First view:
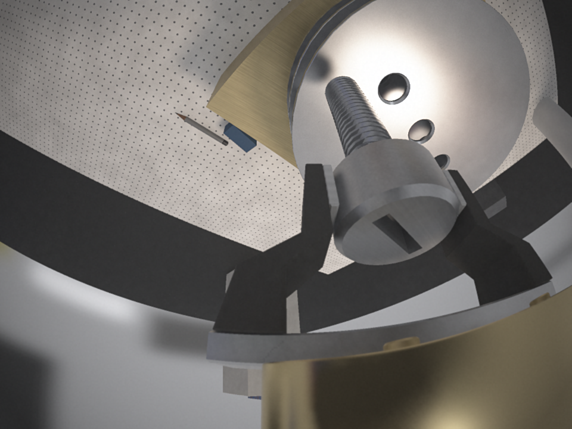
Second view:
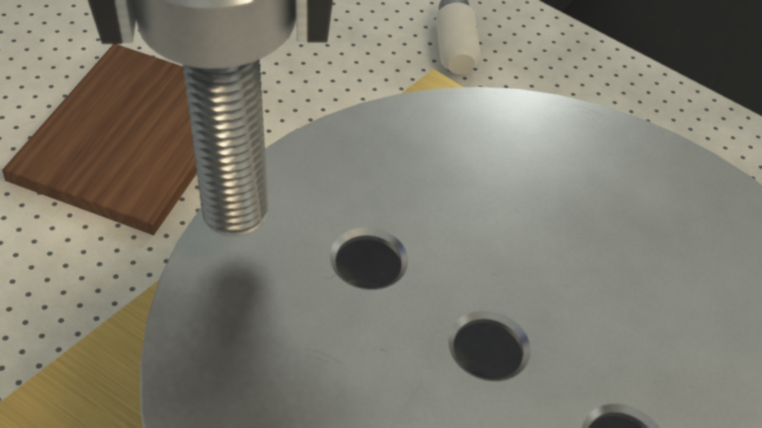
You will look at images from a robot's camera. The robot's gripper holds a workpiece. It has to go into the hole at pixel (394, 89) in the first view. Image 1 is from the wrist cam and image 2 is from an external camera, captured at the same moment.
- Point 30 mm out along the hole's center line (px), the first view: [414, 111]
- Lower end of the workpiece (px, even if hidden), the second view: [235, 212]
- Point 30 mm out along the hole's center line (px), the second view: [378, 195]
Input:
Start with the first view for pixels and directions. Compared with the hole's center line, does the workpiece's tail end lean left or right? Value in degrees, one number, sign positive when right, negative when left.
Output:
-2.6
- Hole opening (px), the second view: [369, 257]
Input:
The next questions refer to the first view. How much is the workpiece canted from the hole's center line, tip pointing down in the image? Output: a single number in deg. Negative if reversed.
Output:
0.0
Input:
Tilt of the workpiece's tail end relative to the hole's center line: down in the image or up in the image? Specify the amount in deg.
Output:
0.0 deg
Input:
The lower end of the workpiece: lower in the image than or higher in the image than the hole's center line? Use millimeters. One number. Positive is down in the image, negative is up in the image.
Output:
-2.5
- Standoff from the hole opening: 18.2 mm
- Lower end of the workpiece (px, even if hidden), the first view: [342, 91]
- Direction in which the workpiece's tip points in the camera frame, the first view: [0.00, -0.78, 0.63]
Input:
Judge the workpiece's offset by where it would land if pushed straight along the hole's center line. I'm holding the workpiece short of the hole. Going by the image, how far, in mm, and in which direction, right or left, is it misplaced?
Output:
41.5 mm, left
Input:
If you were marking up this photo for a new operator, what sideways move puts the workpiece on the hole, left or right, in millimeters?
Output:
Right, 41.5 mm
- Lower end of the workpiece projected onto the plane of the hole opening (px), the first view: [334, 79]
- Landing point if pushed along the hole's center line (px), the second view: [236, 250]
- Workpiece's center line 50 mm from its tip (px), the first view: [366, 143]
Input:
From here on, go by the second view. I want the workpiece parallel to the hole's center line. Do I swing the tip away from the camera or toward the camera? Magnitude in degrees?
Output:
Toward, 0.2 deg
